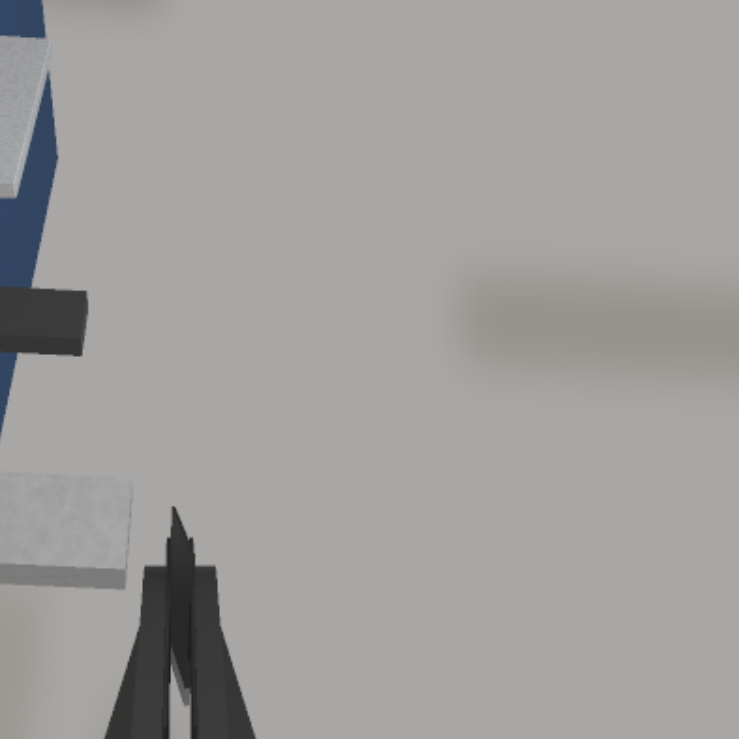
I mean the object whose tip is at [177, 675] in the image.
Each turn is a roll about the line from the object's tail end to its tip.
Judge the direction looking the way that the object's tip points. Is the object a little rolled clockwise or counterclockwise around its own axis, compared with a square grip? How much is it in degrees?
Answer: Counterclockwise, 17°

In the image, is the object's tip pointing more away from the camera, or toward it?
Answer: Away
